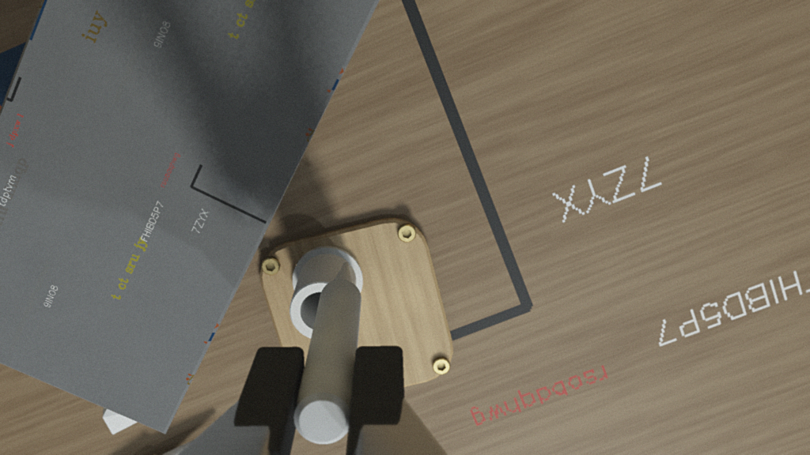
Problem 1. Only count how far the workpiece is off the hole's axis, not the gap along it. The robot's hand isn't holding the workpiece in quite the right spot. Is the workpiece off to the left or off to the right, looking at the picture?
It's off to the right.
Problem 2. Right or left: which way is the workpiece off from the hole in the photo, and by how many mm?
Right, 4 mm
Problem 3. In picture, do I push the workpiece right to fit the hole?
No
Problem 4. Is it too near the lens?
Yes
